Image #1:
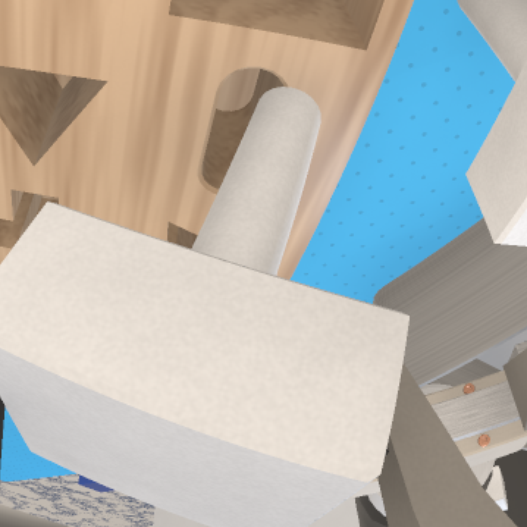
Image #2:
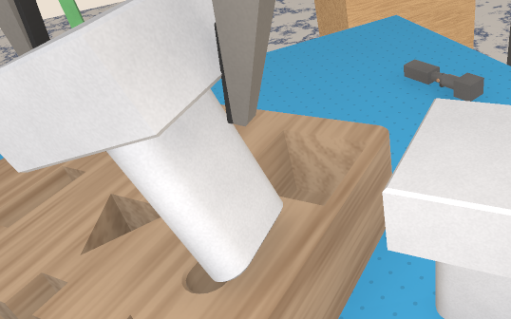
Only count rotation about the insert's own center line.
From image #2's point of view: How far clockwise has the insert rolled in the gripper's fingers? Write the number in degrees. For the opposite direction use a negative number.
0
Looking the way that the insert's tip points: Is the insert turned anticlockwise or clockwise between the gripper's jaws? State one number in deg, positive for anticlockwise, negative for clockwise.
0
